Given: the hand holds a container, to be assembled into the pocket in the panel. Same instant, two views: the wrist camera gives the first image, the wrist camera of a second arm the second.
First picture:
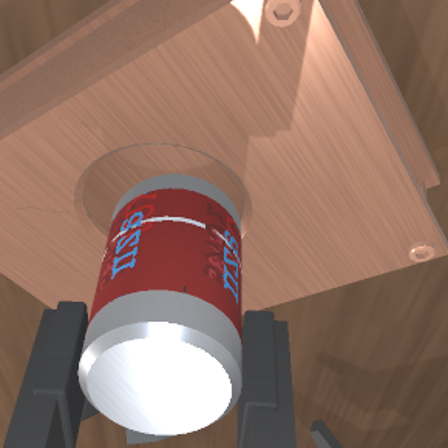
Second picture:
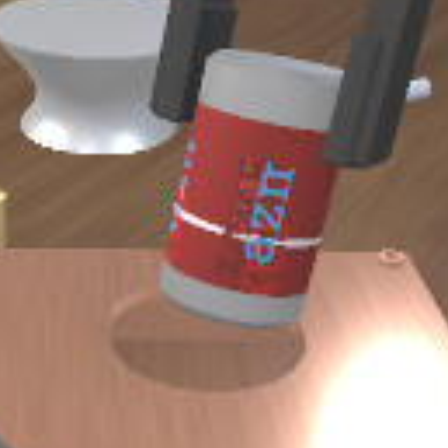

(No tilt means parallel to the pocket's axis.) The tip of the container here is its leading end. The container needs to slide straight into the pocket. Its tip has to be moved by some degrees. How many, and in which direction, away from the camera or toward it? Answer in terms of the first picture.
15 degrees, toward the camera.
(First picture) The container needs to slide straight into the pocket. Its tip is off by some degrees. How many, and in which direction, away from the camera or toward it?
15 degrees, away from the camera.
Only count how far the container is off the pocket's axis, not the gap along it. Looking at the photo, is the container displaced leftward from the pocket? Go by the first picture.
No
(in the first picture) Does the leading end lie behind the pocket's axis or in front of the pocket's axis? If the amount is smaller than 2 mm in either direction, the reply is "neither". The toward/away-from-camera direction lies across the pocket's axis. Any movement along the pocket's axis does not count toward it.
In front
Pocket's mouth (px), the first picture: x=162, y=211
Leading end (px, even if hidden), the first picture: x=176, y=227
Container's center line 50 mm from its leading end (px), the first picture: x=160, y=374
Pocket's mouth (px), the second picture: x=203, y=332
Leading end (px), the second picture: x=228, y=305
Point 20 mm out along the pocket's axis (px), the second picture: x=209, y=254
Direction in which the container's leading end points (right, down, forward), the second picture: [-0.16, 0.94, 0.30]
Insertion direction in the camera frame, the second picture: [0.01, 0.87, 0.49]
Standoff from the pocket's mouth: 7.3 mm
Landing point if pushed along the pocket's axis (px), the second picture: x=225, y=332
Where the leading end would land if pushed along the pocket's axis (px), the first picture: x=178, y=205
